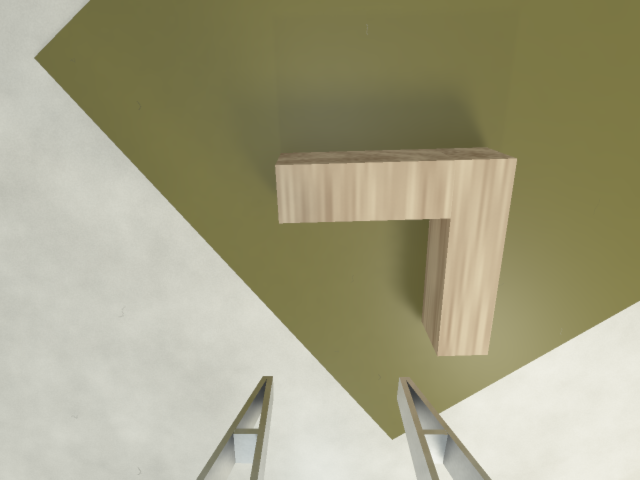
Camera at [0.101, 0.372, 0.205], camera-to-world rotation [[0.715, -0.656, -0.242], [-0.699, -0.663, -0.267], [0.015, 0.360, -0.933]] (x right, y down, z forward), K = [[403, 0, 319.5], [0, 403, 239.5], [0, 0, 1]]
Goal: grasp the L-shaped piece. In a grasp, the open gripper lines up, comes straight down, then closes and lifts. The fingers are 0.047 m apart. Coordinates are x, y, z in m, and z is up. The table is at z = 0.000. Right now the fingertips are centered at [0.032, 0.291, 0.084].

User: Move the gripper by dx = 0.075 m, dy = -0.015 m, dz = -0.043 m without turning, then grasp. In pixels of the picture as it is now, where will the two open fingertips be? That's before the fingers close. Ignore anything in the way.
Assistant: [424, 240] and [530, 242]

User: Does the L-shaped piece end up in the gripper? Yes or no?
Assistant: No

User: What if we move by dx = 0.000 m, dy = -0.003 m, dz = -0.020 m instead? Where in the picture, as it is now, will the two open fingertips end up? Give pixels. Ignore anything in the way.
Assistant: [283, 358] and [393, 359]
